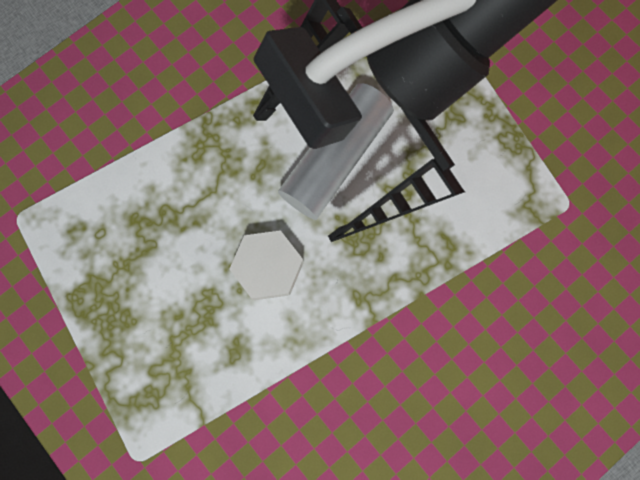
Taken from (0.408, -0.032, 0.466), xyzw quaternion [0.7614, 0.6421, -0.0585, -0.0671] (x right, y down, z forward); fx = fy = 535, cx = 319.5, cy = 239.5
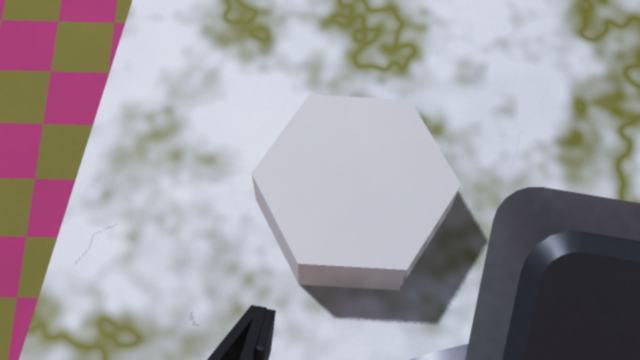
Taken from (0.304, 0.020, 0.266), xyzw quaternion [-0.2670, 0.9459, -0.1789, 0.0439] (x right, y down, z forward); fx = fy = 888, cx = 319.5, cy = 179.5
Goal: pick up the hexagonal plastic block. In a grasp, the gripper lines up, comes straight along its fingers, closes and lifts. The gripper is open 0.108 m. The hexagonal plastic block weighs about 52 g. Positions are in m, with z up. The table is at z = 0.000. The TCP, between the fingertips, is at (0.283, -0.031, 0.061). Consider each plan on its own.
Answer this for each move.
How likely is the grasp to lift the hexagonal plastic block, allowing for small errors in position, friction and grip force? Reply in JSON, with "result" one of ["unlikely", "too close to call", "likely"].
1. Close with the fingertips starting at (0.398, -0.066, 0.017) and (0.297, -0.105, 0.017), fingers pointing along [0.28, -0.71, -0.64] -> {"result": "too close to call"}
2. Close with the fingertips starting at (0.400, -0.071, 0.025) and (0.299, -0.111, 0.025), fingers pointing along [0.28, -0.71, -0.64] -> {"result": "unlikely"}
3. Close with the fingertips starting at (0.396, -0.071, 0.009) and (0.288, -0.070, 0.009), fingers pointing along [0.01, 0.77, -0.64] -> {"result": "likely"}
